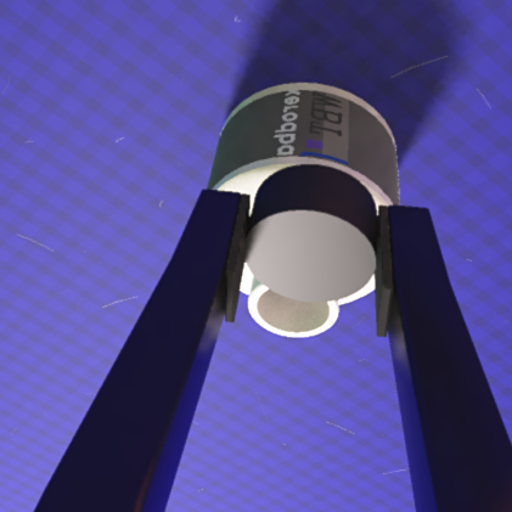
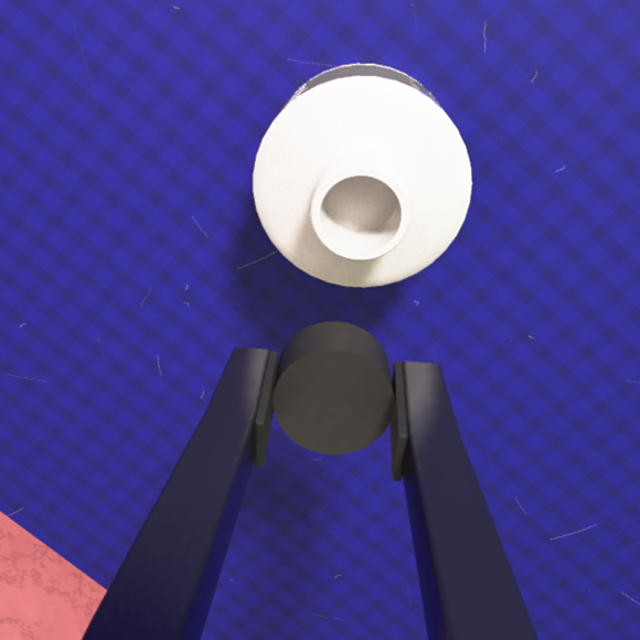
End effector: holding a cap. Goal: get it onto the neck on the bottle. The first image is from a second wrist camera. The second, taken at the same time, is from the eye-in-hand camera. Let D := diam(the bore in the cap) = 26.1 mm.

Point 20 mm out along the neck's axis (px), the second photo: [360, 244]
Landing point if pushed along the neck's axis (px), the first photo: [315, 198]
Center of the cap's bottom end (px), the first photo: [314, 209]
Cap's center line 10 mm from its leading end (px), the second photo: [333, 392]
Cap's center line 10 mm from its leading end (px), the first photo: [310, 242]
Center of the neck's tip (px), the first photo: [293, 309]
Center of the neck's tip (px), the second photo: [360, 214]
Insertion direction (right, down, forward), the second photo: [0.09, -0.31, 0.95]
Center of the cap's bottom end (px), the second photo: [333, 370]
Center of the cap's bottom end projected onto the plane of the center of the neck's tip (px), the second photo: [334, 363]
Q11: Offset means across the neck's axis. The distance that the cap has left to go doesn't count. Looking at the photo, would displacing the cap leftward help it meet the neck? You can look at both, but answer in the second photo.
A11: No
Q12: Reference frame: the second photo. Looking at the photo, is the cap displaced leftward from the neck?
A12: Yes
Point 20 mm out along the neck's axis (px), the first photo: [287, 378]
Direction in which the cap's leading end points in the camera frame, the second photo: [0.05, -0.31, 0.95]
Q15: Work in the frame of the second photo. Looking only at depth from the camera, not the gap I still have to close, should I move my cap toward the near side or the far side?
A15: Toward the near side.
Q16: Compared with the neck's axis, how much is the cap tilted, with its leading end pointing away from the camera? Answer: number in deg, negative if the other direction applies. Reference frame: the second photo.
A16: 0
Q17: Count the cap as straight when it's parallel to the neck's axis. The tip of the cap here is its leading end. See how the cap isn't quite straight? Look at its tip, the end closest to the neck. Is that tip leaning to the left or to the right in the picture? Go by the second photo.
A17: Left
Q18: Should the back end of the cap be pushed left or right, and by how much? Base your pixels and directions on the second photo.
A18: Left, 2°
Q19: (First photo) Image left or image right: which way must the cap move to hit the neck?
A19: Image left
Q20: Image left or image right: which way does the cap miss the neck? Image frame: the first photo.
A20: Image right
